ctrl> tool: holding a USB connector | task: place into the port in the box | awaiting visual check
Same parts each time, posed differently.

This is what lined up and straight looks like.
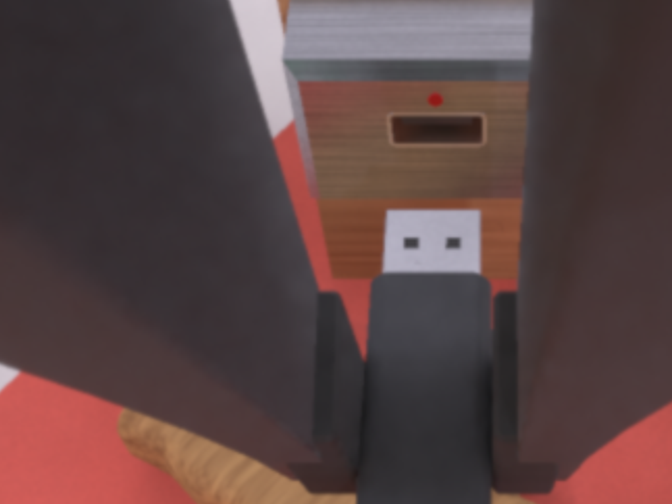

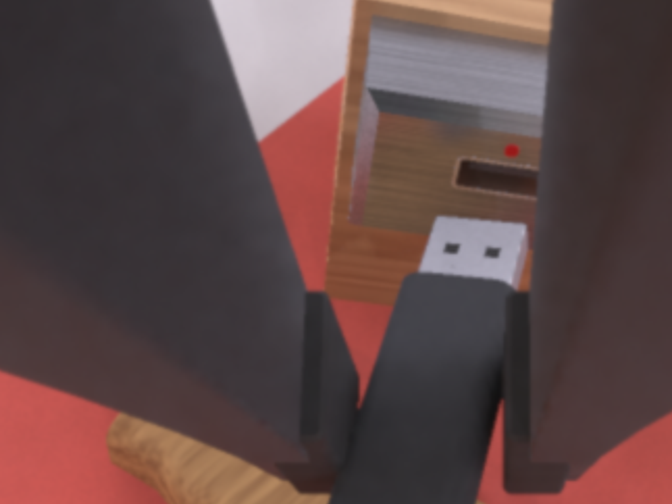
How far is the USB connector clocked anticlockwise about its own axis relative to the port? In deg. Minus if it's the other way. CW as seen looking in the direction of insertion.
16
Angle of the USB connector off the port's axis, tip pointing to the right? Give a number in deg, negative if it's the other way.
12
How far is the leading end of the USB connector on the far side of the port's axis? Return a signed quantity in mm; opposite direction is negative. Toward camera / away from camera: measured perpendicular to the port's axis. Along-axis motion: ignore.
-0.9
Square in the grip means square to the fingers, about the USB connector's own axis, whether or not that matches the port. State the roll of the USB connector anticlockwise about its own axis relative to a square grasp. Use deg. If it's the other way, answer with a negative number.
4
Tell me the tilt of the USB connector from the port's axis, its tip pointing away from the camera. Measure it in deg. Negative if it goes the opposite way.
4
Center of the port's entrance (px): (503, 178)
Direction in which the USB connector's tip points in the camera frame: [0.20, -0.83, 0.52]

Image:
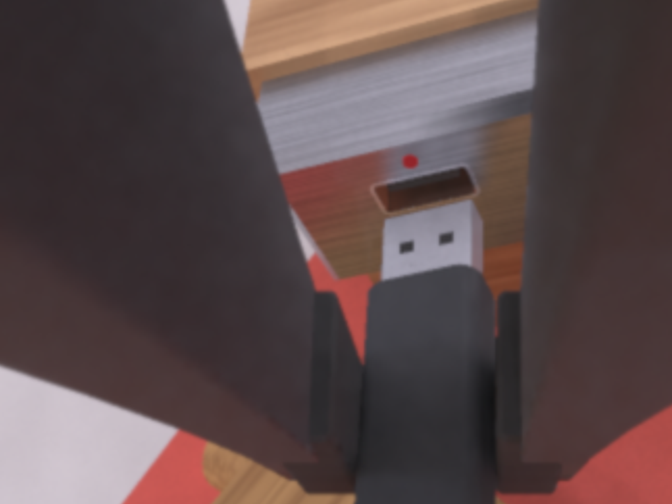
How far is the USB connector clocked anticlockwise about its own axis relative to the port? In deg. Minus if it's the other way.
1
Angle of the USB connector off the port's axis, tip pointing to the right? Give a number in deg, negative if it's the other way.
0
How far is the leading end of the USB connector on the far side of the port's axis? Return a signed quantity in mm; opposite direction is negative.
2.4
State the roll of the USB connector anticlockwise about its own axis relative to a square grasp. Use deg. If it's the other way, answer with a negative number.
18
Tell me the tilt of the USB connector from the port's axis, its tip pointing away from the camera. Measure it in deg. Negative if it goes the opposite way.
0
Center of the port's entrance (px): (425, 189)
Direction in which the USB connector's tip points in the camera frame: [0.00, -0.88, 0.47]

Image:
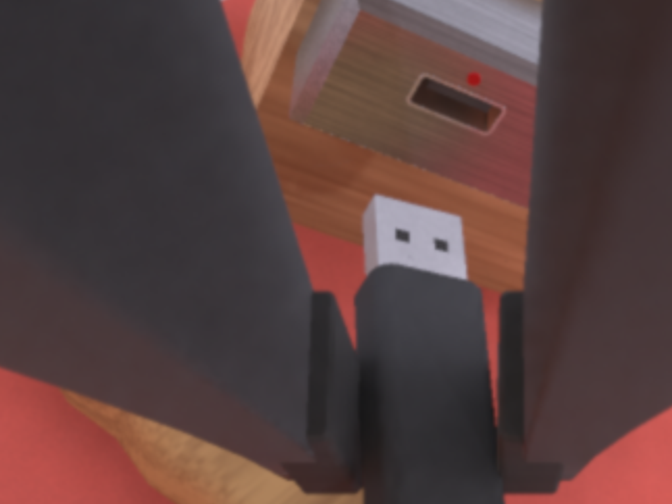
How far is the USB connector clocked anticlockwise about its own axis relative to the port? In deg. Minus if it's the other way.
1
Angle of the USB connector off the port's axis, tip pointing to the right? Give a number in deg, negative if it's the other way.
-5
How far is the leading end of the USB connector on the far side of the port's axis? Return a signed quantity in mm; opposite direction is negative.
-2.4
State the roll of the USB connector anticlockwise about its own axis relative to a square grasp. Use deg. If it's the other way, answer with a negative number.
-27
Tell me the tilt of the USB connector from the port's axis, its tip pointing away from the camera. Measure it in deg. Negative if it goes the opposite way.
-3
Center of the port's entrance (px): (456, 105)
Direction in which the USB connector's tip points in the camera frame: [-0.09, -0.90, 0.43]

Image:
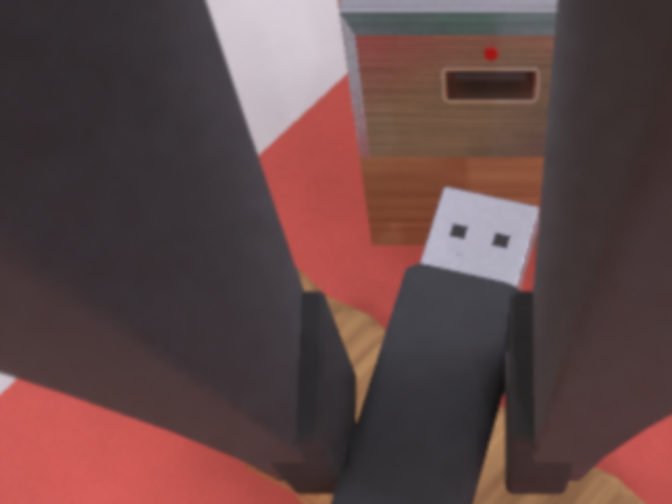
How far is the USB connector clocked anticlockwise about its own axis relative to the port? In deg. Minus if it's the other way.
0
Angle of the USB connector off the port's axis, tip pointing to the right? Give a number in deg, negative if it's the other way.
15
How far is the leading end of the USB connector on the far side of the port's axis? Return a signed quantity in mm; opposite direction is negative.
-3.1
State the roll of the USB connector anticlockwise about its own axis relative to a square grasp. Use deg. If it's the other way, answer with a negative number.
2
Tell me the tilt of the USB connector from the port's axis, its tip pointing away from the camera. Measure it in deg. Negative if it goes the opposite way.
-12
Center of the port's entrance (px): (490, 85)
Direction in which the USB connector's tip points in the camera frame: [0.26, -0.92, 0.28]

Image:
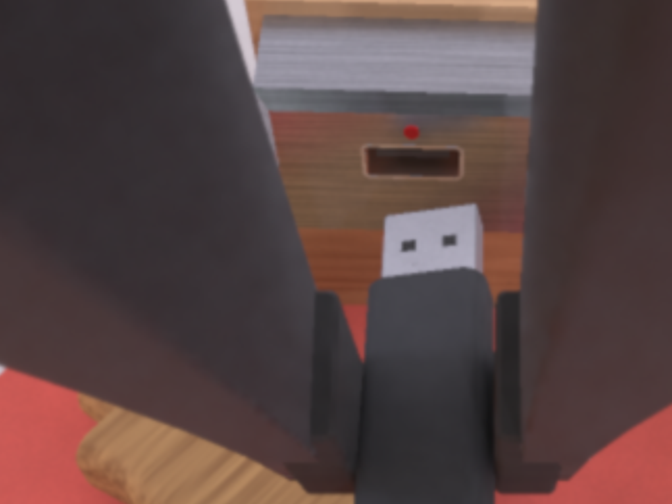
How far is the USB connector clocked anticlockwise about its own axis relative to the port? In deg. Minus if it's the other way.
13
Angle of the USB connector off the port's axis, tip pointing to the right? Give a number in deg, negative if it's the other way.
0
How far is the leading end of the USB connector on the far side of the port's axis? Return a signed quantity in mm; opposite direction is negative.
0.9
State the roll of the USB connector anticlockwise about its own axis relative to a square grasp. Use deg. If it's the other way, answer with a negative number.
11
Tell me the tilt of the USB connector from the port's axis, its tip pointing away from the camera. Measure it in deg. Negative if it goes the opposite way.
0
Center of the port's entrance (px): (412, 162)
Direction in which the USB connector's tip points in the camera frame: [0.00, -0.88, 0.48]

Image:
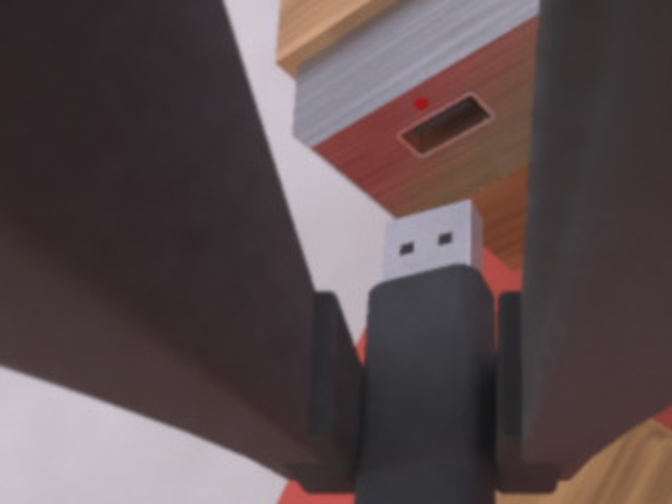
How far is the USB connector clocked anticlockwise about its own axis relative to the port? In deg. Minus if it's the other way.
-14
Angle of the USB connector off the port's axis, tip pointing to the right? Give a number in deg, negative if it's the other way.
2
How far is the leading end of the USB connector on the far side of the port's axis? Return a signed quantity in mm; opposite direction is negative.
-2.2
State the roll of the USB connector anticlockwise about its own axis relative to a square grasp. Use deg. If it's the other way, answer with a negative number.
21
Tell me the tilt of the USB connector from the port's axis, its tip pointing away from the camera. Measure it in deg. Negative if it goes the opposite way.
3
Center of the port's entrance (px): (445, 125)
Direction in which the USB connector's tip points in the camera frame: [0.00, -0.88, 0.48]
